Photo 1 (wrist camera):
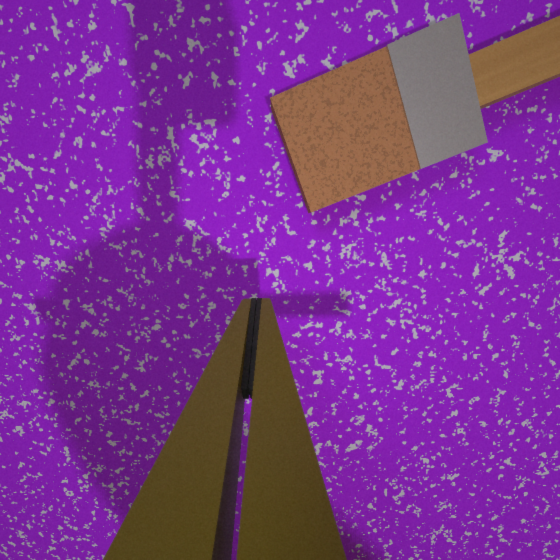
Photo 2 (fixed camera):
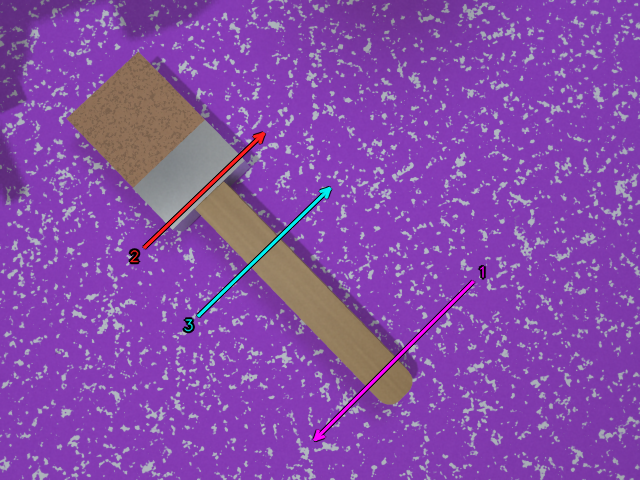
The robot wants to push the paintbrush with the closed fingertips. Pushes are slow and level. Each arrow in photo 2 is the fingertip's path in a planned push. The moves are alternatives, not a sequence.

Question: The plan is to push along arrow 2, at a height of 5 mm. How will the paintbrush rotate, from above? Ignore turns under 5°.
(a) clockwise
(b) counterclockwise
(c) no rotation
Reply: a

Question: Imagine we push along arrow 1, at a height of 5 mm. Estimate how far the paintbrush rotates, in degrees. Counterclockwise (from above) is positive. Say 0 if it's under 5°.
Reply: -24
